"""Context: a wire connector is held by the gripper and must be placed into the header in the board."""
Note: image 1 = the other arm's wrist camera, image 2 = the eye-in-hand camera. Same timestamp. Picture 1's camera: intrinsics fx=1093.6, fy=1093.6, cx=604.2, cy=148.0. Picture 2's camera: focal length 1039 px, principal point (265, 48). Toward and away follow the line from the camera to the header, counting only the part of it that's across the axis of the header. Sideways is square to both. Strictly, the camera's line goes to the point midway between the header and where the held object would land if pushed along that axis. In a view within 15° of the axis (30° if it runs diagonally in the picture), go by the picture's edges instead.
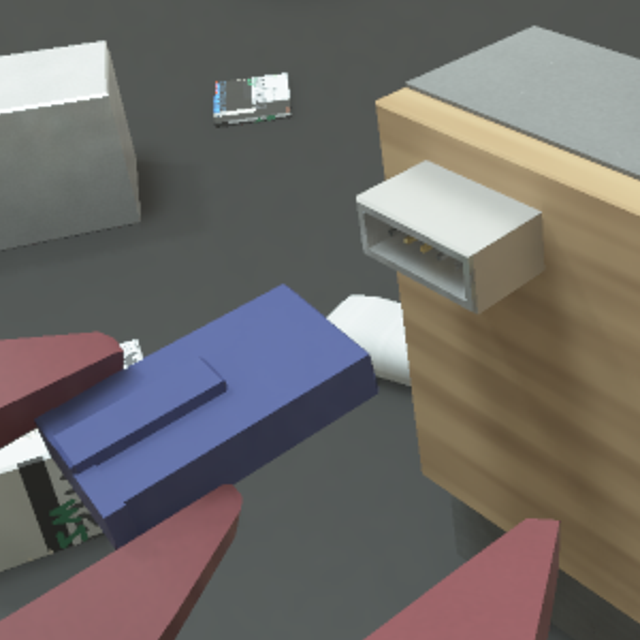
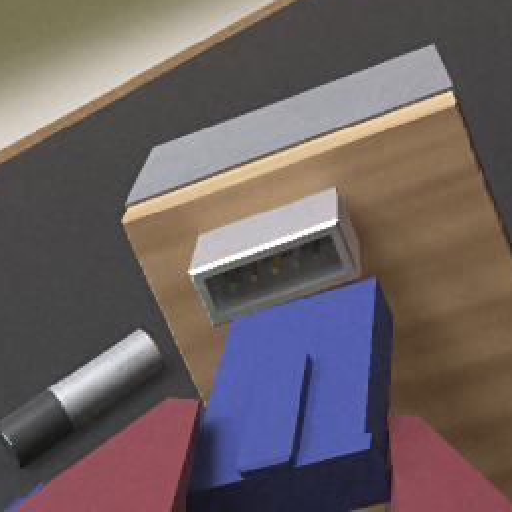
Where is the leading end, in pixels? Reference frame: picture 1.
(331, 335)
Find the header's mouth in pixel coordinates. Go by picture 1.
(413, 255)
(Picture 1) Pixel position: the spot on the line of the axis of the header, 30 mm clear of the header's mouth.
(199, 379)
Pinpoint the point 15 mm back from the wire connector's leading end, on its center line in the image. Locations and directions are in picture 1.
(205, 408)
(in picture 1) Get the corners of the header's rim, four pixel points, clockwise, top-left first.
(363, 211), (462, 262), (465, 301), (368, 248)
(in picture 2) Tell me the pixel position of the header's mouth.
(274, 275)
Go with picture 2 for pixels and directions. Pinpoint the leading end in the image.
(312, 316)
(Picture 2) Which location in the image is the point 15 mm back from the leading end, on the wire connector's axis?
(298, 401)
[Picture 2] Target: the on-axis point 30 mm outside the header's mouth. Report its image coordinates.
(260, 401)
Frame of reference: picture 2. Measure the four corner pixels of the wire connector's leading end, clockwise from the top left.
(232, 318), (375, 275), (393, 314), (251, 355)
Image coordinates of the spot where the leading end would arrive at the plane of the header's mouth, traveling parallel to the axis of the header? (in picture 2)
(313, 254)
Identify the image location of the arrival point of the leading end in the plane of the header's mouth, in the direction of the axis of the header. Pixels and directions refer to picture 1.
(445, 265)
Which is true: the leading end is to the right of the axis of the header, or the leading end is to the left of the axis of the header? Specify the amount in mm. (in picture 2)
5 mm right
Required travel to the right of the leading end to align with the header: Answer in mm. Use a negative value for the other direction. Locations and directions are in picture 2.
-5
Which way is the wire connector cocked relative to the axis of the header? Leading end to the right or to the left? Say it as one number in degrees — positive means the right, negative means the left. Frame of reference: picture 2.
+4
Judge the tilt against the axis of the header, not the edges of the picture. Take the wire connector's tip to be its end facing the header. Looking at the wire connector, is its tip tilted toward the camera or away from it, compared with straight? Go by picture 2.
toward
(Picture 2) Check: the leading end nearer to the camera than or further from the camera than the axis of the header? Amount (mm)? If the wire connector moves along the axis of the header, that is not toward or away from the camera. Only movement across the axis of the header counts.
4 mm nearer
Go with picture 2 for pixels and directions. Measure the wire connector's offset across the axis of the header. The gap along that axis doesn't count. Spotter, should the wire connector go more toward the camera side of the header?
No
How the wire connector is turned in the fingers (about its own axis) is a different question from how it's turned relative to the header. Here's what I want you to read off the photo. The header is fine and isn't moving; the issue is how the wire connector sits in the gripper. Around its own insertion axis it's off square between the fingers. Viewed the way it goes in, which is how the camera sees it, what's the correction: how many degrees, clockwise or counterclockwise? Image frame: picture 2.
26 degrees clockwise
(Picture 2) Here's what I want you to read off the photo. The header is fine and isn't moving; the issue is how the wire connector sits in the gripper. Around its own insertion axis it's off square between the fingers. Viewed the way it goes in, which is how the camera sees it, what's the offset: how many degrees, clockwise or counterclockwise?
26 degrees counterclockwise
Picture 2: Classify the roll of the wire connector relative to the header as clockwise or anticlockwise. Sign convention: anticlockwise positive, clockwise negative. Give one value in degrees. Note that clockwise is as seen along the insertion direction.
+1
